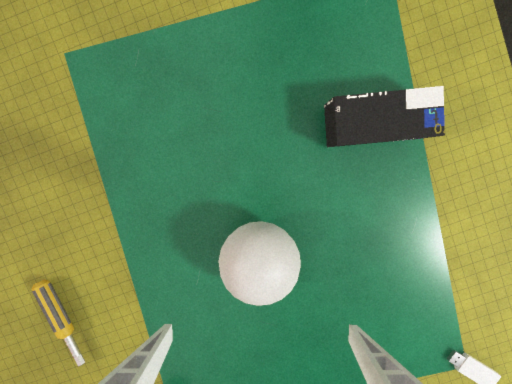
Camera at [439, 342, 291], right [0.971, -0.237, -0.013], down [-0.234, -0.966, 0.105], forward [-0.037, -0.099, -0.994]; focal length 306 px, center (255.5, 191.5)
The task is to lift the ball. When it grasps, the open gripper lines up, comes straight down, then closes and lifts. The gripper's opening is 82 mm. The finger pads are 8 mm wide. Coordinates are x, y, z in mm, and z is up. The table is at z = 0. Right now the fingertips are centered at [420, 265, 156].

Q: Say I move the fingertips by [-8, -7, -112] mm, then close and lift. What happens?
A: It's held firmly, and lifts cleanly.

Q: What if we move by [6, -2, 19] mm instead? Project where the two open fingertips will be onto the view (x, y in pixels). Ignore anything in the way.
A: [175, 360] and [379, 361]

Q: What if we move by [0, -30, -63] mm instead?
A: [210, 321] and [331, 321]

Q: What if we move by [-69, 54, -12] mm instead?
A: [16, 248] and [181, 248]

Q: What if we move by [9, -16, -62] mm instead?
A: [217, 298] and [339, 299]

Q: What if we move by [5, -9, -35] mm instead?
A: [202, 311] and [343, 311]

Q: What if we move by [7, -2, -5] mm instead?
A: [191, 326] and [362, 327]

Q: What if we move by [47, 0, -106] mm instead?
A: [265, 245] and [368, 245]
